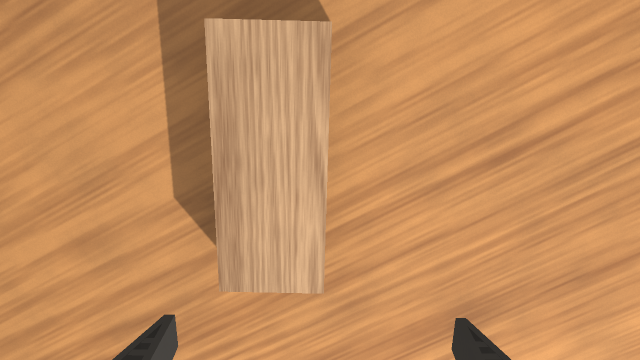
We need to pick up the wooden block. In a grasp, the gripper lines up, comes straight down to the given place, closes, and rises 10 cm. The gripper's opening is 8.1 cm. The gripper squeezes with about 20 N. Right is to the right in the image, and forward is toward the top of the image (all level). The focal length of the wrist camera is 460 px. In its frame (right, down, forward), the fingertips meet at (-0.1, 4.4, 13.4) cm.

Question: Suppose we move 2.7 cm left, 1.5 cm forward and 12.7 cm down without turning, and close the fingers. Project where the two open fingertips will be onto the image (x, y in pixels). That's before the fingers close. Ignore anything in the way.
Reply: (193, 157) and (342, 159)

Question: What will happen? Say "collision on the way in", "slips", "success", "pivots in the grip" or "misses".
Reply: success

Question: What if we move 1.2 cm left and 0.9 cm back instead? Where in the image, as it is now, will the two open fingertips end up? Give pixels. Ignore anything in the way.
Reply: (140, 356) and (410, 359)
